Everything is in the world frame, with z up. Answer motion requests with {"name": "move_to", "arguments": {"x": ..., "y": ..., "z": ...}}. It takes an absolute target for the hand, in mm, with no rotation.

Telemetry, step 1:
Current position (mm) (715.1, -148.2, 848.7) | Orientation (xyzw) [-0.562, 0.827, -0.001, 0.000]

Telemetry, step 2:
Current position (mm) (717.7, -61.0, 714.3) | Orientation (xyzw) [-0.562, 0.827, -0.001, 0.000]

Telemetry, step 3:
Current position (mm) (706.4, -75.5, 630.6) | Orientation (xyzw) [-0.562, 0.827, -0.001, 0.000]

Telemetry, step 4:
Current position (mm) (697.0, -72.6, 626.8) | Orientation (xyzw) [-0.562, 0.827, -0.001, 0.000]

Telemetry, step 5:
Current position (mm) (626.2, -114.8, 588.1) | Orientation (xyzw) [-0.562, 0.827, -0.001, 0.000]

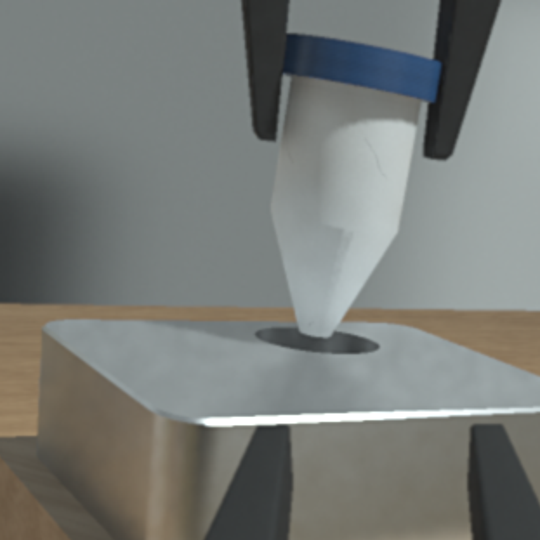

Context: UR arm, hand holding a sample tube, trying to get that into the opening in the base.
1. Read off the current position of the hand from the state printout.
(626.2, -114.8, 588.1)
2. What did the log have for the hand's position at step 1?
(715.1, -148.2, 848.7)
